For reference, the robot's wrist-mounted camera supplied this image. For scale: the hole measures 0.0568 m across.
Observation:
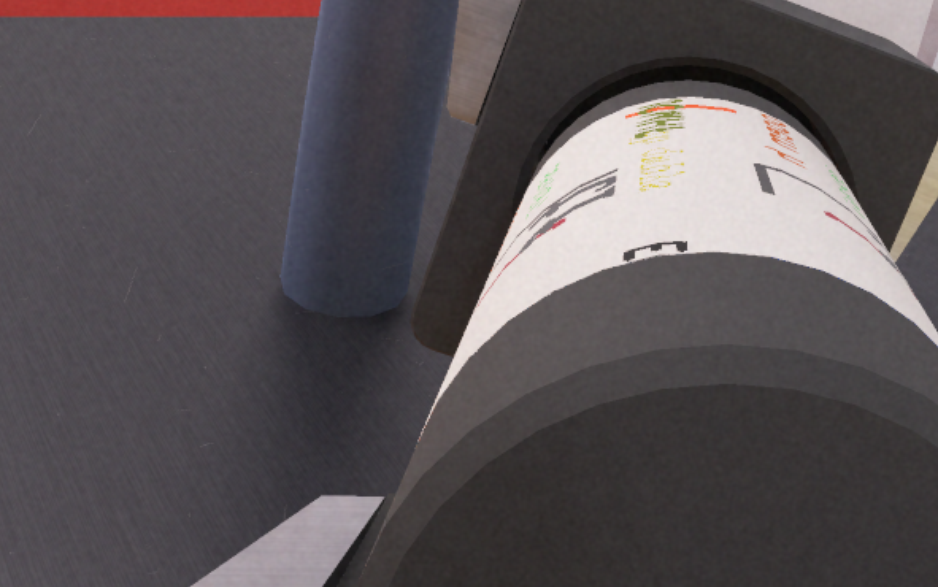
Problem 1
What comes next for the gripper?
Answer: It's lined up and straight, so push it straight in.
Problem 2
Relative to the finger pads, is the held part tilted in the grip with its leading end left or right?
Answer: Left
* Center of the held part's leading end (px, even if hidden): (686, 242)
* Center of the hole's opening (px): (686, 229)
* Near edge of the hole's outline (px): (673, 67)
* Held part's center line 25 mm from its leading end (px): (689, 295)
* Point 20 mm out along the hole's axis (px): (689, 267)
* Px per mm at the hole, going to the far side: 5.6
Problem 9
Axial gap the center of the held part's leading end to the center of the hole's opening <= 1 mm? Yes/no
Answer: No
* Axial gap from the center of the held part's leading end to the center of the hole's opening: 7 mm
